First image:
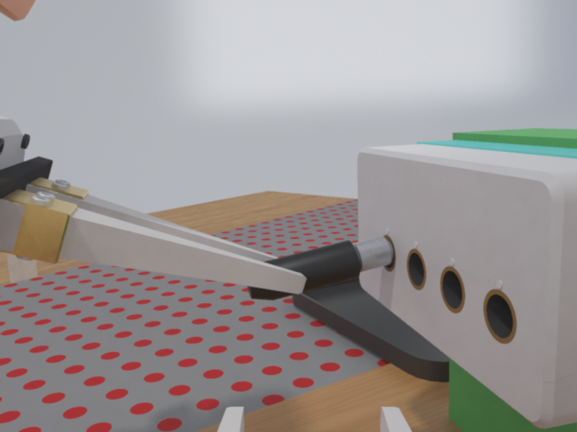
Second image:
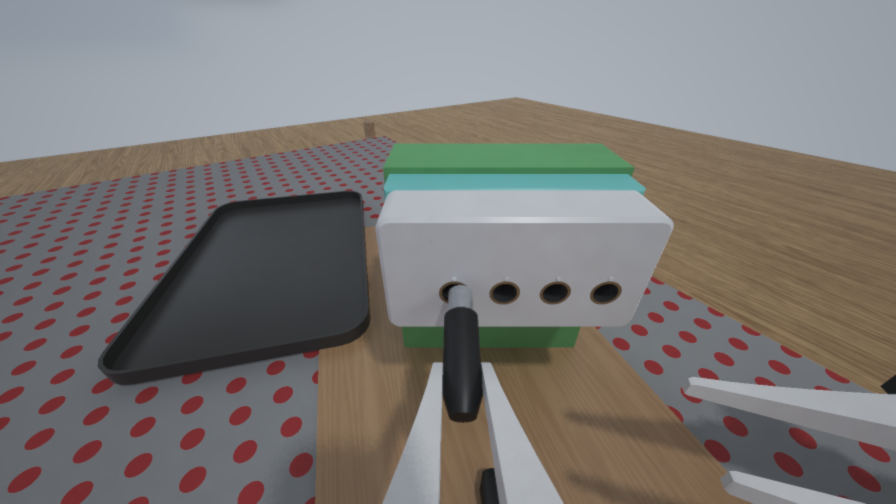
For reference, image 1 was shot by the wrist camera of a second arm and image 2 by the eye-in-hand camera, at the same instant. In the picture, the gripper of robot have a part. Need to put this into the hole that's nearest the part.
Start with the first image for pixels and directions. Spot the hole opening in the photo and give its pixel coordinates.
(387, 253)
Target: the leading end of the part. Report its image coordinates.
(389, 249)
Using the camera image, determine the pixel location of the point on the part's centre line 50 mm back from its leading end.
(254, 284)
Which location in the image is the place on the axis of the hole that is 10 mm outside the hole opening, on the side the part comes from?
(362, 256)
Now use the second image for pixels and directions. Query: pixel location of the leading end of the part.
(460, 290)
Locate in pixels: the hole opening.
(454, 293)
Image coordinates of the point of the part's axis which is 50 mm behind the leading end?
(462, 410)
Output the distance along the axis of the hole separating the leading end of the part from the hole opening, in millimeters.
0.7 mm
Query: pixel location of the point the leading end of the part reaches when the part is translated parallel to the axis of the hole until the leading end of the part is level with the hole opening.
(460, 289)
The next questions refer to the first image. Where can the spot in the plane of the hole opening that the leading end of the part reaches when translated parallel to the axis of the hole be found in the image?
(390, 249)
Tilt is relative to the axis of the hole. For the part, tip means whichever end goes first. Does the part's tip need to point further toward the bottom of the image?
Yes
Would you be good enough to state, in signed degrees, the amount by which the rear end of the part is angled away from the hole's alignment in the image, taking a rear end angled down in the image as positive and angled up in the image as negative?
+8°
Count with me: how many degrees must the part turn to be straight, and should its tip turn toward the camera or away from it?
3 degrees, away from the camera.
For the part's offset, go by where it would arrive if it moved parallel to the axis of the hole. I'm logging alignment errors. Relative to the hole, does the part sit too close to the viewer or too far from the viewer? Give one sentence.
It sits too close to the viewer.
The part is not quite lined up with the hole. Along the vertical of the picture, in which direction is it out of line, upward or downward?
Upward
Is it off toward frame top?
Yes
